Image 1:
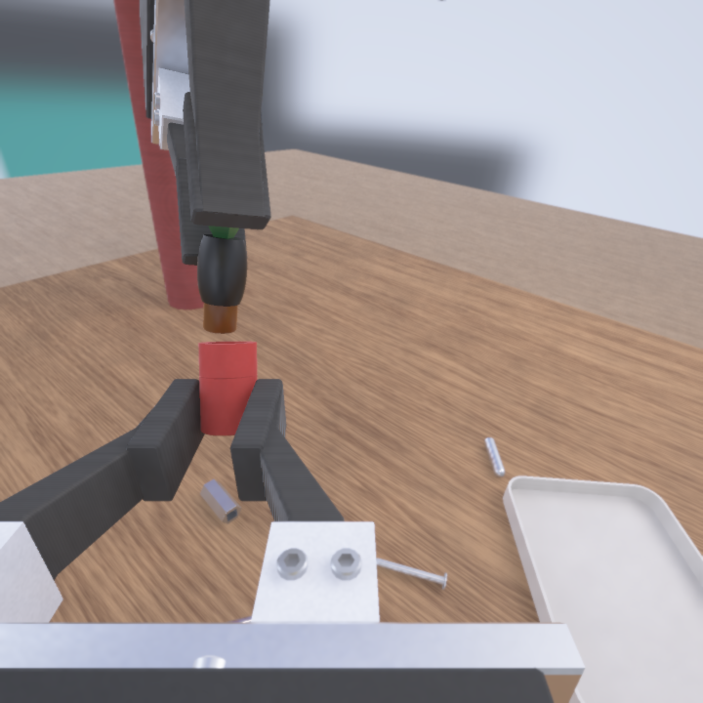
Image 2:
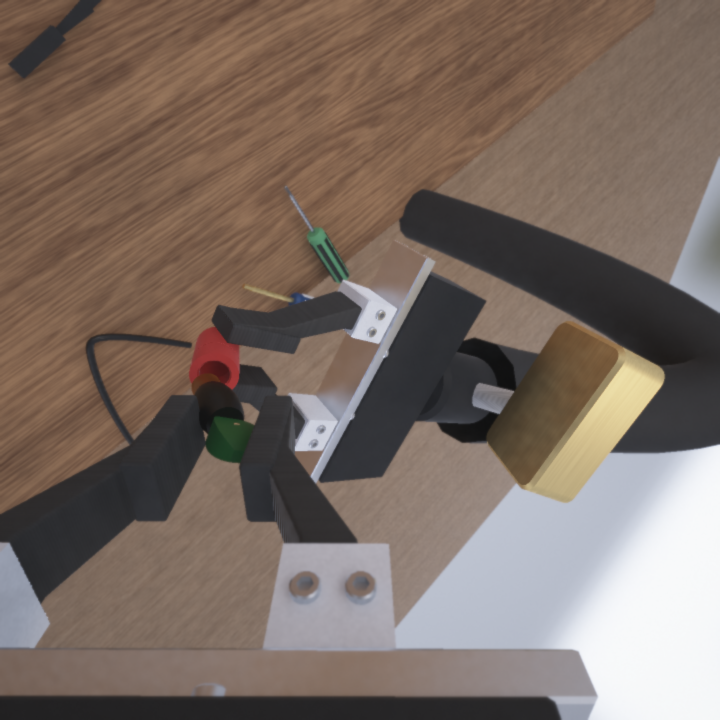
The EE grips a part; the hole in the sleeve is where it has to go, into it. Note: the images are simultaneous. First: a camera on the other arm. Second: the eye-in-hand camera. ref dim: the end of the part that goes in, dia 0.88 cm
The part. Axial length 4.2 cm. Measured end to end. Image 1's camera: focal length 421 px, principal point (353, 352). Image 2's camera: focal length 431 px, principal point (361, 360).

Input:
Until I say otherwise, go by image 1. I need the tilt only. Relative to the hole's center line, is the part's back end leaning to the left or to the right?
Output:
Right
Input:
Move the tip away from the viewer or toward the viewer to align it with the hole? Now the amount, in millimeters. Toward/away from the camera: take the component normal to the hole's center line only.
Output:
2.3 mm toward
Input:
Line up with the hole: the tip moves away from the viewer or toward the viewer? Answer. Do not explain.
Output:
Toward
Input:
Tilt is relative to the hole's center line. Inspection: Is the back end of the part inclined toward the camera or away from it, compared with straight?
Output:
The back end is inclined 16° toward the camera.
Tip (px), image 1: (220, 329)
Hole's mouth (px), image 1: (228, 342)
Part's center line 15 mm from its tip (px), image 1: (222, 274)
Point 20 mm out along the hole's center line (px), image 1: (226, 268)
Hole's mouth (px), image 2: (214, 375)
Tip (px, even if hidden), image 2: (205, 385)
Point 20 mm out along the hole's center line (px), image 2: (210, 407)
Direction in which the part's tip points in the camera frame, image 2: [-0.50, -0.36, 0.79]
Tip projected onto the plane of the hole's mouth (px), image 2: (206, 380)
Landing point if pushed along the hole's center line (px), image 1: (220, 342)
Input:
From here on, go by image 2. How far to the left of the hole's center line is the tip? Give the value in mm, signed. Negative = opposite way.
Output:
2.1
